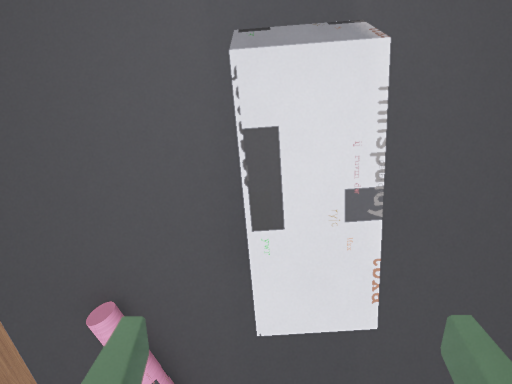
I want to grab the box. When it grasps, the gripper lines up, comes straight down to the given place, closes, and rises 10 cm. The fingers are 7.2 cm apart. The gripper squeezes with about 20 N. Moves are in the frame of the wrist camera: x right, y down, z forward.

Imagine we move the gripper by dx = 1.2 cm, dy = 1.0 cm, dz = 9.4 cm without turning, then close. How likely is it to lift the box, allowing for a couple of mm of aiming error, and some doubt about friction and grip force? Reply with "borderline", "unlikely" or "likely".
likely

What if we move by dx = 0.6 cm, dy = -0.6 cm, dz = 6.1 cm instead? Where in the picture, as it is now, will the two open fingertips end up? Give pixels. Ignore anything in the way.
(201, 269) and (397, 268)

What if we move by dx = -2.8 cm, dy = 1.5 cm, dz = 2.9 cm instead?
(76, 356) and (314, 355)
